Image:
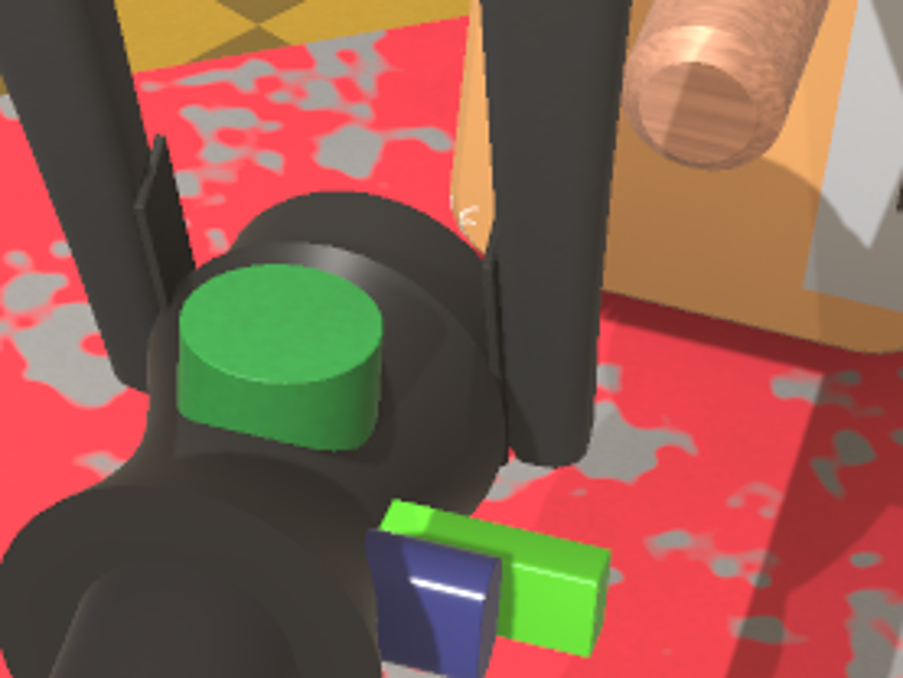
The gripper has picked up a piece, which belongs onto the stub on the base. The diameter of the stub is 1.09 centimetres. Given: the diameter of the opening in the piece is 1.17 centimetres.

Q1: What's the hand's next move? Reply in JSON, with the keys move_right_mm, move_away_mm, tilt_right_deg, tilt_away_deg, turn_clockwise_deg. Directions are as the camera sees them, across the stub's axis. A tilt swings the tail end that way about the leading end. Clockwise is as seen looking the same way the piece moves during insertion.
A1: {"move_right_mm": 13.7, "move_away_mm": -20.6, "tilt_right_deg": 1, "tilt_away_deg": 2, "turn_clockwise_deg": 0}
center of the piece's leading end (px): (367, 321)
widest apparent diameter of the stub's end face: 118 px
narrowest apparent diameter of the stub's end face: 97 px
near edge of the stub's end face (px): (718, 68)
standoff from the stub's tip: 8.0 mm
